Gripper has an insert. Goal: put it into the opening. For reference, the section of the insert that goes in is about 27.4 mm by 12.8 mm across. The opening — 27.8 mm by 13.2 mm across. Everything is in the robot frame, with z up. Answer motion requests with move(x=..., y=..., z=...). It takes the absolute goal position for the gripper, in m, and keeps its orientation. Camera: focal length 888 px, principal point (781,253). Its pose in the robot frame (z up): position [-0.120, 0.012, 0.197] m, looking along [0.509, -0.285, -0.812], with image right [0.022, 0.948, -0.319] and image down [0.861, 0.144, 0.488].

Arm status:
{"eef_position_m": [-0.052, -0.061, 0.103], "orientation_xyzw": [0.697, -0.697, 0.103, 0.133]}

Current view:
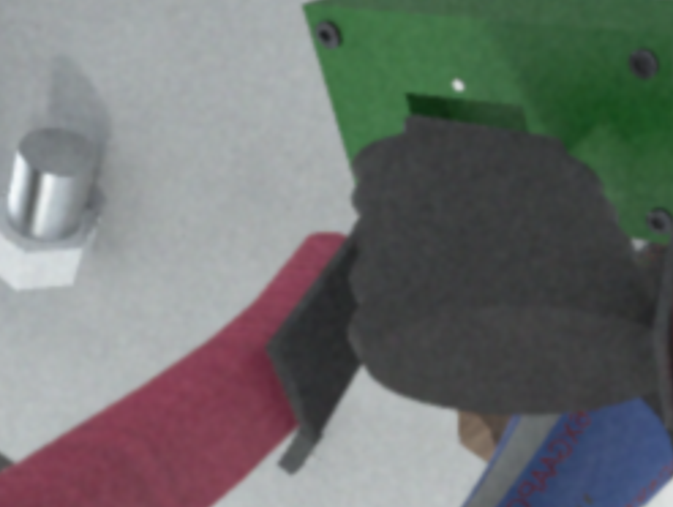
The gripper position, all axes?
[-0.052, -0.061, 0.103]
